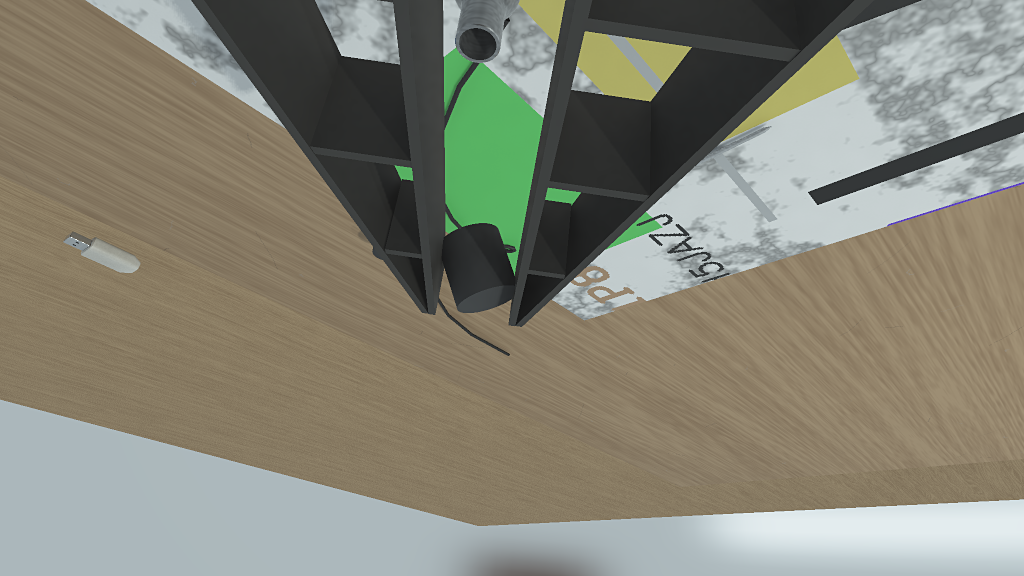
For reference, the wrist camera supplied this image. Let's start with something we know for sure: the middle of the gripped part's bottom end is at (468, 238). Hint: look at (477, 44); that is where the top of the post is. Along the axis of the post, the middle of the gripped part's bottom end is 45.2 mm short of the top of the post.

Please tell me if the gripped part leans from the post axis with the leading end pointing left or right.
Left
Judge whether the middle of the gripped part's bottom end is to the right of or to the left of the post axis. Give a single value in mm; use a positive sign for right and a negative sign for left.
5.1
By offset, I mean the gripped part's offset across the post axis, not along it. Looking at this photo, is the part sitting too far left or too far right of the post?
It's sitting too far right.
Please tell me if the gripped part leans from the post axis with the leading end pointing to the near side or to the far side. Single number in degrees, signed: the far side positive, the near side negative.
-7
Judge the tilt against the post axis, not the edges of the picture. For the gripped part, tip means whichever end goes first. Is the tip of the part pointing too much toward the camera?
Yes
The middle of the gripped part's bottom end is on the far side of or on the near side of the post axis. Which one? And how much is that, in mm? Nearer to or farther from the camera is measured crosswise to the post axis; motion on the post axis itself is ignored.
Far side, 17.8 mm
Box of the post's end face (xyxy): [454, 24, 500, 63]
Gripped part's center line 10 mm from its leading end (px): (480, 276)
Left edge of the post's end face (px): (454, 40)
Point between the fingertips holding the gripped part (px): (476, 291)
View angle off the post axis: 39°
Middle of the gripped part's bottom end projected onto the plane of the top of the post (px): (488, 102)
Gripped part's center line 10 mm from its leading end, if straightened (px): (463, 274)
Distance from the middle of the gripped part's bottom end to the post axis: 18.6 mm
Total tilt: 25°
